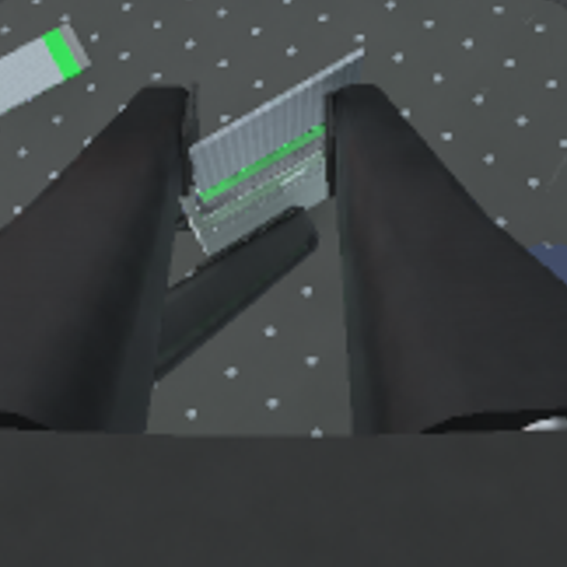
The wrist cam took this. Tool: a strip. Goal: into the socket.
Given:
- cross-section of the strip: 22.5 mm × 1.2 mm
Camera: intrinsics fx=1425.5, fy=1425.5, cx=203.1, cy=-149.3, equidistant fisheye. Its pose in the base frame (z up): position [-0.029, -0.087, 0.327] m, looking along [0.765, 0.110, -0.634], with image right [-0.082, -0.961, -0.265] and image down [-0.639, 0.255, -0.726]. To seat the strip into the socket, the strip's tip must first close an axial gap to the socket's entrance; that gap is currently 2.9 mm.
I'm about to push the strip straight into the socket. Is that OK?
Yes. It's lined up and straight, so guide it straight in.

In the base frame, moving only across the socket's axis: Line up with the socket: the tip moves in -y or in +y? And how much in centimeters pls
+y, 0.01 cm

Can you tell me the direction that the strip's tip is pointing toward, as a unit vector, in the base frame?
[0.45, 0.15, -0.88]

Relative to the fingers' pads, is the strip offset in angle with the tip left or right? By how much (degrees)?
0.0 degrees

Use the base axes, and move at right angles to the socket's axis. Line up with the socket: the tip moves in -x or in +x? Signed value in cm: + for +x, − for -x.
0.02

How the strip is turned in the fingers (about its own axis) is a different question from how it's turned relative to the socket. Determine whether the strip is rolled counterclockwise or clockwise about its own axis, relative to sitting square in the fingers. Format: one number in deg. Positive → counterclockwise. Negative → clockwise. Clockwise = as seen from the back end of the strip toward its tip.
30.6

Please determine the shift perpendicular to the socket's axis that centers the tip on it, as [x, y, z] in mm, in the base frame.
[0.2, 0.1, 0.1]

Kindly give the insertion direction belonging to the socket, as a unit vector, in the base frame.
[0.45, 0.15, -0.88]

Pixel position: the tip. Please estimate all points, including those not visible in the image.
(277, 161)

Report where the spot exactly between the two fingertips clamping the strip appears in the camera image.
(260, 111)

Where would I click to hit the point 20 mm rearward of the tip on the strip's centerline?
(276, 130)

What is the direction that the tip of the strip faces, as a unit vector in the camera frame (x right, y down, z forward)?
[0.05, 0.39, 0.92]

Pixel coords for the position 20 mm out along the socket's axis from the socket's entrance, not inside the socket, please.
(275, 134)

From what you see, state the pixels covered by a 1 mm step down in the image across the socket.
7.3

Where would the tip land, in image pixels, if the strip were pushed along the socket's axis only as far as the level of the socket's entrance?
(277, 164)

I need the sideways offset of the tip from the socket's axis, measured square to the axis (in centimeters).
0.02 cm
